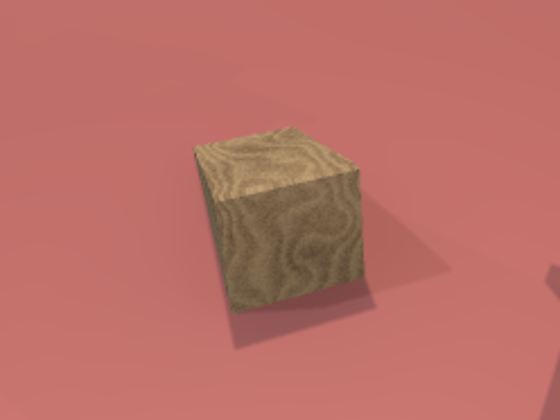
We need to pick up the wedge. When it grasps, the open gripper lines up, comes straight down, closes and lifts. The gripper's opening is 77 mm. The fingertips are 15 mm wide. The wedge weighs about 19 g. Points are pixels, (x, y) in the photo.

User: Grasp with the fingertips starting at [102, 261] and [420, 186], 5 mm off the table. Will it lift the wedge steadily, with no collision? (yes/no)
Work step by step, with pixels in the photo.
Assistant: Way in: clear.
The fingers overlap it by 19 mm from their tips.
Width at the pads: 29 mm
Once gripped, the pads press on it head-on.
Weight: about 19 g
Center of mass: [272, 195], 3 mm horizontally from the middle of where it's gripped
The pads can hold that.
Answer: yes
